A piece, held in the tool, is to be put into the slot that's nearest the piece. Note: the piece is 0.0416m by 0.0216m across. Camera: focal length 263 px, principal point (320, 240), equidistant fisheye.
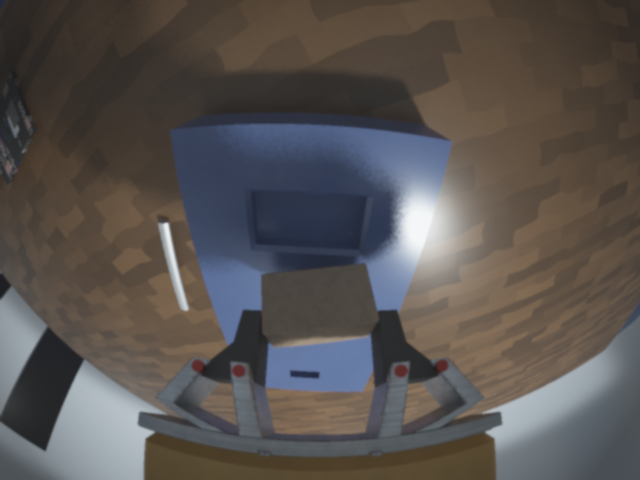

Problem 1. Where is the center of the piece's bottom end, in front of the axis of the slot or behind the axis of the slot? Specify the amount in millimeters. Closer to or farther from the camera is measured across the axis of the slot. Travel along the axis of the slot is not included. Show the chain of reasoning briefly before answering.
Leading end at (314, 280), slot at (307, 224)
Gap along the axis ≈ 9.8 mm
Pushed straight in, it lands at (315, 265)
Its miss has a component of 39.3 px away from the viewer
Scale that way ≈ 1.86 px/mm
Offset = 39.3 / 1.86 = 21.1 mm
So: behind, 21.1 mm
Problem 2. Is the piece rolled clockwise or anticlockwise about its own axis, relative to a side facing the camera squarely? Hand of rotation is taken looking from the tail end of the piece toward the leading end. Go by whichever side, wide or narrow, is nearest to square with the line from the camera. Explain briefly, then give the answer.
Across its leading end, its midline runs from (267, 284) to (360, 274)
Square to the camera, that would run from (268, 285) to (360, 273)
So it's rolled about 2° clockwise
So: clockwise
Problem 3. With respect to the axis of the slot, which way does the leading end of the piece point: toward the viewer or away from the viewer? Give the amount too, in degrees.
toward, 18°
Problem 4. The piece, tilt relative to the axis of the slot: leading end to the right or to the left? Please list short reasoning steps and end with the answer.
Leading end at (314, 280)
20 mm back along its center line: (319, 324)
If it were straight, that would be at (312, 317)
The difference has a component of 8.8 px to the right
At about 2.62 px/mm, that's 8.8 / 2.62 = 3.4 mm
Its tail end leans asin(3.4 / 20) = 10° that way, so its leading end points to the left
So: left
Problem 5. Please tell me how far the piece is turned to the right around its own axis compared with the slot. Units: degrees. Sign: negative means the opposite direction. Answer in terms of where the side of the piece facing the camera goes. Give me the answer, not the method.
-4
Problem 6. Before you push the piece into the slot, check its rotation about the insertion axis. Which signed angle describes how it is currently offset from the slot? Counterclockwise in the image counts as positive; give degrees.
+4°
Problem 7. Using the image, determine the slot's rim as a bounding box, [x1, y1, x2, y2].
[249, 194, 367, 252]
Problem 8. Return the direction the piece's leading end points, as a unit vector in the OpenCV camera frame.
[-0.12, -0.80, 0.58]
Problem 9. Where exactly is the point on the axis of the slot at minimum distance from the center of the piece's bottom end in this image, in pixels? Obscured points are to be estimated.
(305, 238)
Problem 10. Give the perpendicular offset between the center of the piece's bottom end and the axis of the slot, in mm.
21.6 mm
